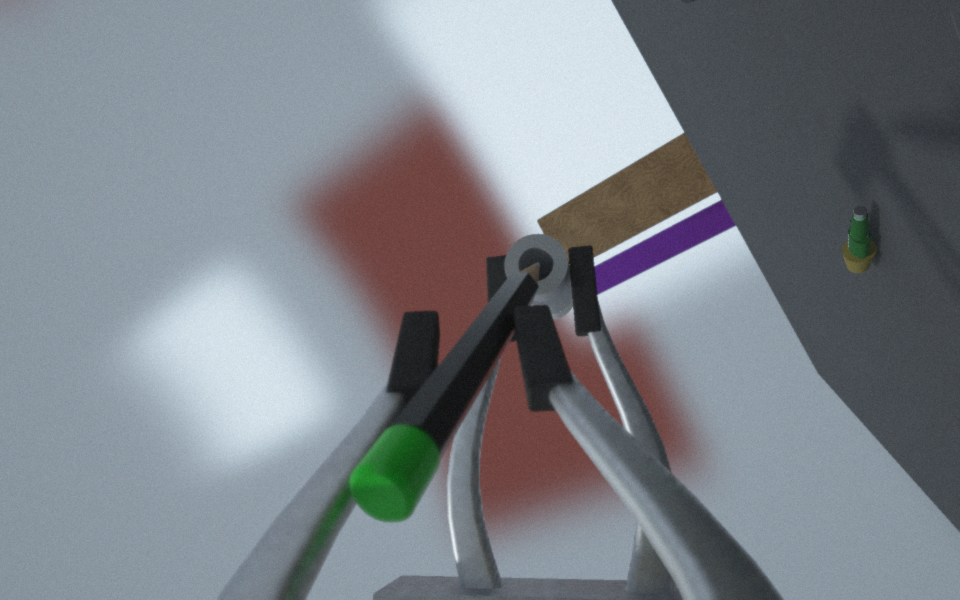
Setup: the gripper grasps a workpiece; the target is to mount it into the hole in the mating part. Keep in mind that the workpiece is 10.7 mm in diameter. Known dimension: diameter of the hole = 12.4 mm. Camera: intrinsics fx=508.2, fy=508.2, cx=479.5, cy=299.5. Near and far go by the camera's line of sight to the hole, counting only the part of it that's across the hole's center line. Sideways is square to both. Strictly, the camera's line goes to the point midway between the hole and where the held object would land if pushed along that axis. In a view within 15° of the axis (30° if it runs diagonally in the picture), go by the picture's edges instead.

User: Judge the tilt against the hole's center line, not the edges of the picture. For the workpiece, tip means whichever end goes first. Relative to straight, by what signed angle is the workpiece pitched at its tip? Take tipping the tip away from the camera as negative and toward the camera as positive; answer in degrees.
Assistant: -28°
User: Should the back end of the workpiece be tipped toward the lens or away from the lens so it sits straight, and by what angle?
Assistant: Away from the lens, 28°
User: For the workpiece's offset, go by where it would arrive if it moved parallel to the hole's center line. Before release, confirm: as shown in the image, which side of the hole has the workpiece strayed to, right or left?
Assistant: Right
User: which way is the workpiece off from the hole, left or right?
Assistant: right
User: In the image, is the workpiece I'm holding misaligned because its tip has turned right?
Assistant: Yes
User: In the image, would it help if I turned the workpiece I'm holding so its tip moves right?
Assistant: No
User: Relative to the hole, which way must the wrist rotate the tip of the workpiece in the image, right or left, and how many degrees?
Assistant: Left, 18 degrees
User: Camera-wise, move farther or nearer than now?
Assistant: Farther
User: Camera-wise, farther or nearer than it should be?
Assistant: Nearer
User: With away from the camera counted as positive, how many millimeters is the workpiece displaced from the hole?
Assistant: -1.2 mm
